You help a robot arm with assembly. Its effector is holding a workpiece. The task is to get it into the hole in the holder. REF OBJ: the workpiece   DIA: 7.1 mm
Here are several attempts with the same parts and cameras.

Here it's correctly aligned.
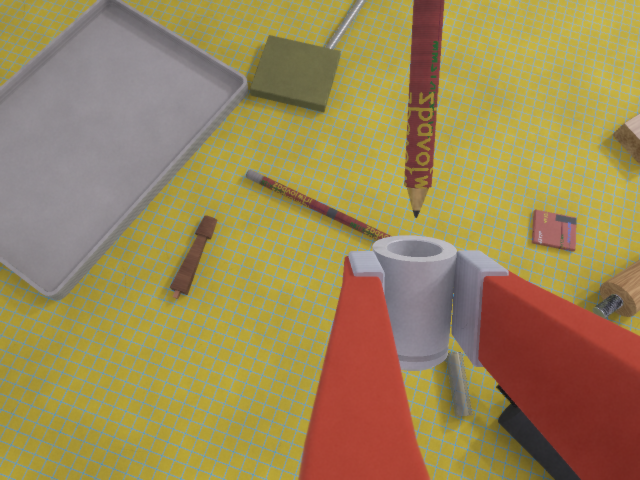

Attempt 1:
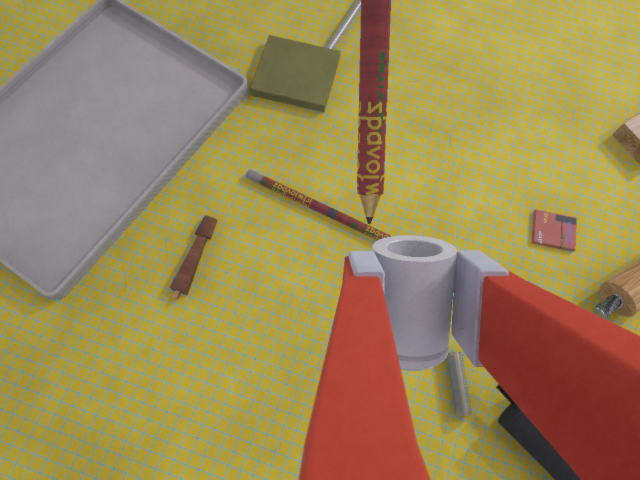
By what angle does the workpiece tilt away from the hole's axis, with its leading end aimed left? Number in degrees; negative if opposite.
0
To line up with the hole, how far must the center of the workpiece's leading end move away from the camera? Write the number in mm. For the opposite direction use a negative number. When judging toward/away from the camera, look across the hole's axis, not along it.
-0.1

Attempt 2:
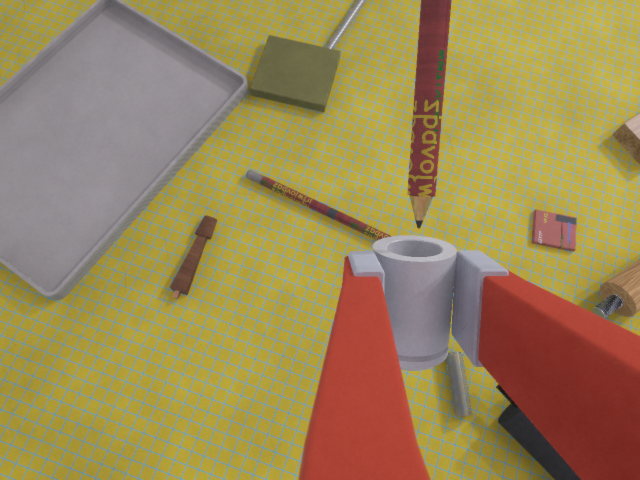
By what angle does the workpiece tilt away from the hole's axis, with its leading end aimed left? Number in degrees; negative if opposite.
1
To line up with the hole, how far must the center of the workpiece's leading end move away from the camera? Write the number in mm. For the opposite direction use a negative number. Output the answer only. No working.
3.4

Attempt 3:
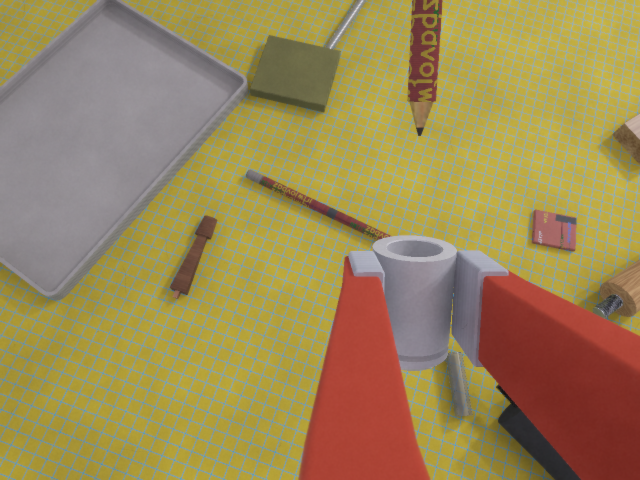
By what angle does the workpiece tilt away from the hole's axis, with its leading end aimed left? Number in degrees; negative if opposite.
0
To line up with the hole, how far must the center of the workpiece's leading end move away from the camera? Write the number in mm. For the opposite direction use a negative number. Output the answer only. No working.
-1.8

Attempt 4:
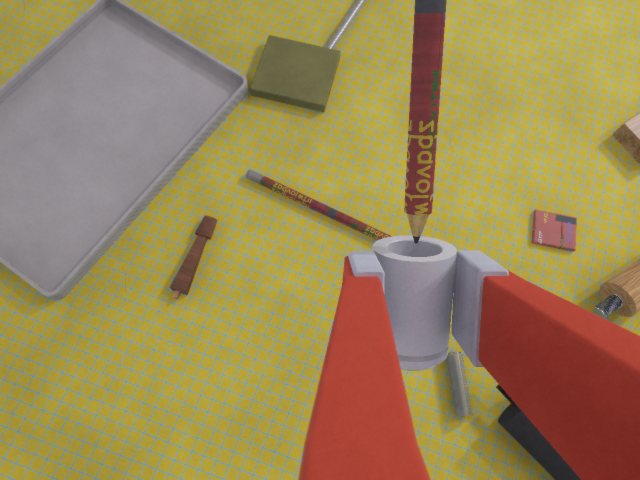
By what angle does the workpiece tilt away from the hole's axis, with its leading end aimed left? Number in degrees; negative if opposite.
0
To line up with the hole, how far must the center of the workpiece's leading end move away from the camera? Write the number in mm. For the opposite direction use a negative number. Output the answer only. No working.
2.4
